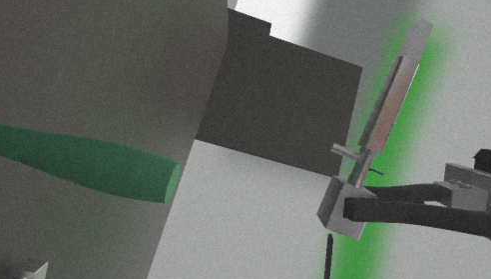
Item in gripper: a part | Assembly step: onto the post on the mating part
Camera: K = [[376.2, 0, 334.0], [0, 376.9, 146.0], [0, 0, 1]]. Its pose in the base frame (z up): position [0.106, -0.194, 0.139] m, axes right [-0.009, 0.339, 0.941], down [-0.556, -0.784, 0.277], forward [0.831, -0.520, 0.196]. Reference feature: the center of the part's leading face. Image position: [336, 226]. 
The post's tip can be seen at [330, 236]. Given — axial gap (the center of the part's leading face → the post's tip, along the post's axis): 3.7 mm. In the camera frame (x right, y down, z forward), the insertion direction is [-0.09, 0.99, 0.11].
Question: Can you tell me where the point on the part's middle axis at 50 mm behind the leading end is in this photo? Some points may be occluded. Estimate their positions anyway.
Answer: [392, 93]

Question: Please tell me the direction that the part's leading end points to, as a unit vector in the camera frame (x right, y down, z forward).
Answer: [-0.39, 0.92, 0.00]

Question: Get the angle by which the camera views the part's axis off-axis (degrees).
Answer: 79 degrees

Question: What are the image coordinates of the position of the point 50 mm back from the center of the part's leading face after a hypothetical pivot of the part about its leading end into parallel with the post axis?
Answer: [350, 81]

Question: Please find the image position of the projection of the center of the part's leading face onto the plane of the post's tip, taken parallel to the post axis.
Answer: [335, 237]

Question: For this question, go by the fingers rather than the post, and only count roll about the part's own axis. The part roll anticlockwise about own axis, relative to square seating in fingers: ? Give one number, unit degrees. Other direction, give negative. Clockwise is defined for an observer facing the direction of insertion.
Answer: -1

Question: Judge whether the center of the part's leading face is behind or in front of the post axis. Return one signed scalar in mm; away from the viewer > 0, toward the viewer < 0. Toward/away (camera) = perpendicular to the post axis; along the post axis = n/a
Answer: -0.1

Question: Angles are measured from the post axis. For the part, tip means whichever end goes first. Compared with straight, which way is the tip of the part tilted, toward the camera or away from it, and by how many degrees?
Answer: Toward the camera, 7°

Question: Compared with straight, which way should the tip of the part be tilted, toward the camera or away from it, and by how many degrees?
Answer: Away from the camera, 7°

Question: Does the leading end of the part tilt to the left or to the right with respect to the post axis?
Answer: Left

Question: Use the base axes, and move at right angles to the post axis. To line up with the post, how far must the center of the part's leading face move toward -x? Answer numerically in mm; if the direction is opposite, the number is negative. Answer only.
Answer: -0.2

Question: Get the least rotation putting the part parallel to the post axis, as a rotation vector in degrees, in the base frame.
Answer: [-16, 9, 3]

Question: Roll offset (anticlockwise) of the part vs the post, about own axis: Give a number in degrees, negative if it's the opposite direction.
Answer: 5

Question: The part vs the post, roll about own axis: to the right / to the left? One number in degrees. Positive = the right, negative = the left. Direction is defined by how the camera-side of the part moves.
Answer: 5

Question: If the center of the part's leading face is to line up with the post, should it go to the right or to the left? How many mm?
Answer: Left, 1.8 mm

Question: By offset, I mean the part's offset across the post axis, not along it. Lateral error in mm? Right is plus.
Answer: 1.8 mm

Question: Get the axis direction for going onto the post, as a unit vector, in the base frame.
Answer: [-0.46, -0.86, 0.21]

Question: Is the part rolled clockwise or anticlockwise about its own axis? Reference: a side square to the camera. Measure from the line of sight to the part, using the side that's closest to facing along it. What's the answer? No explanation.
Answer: Anticlockwise

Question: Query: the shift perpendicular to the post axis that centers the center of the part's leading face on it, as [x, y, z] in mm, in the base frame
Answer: [0.2, -0.5, -1.7]
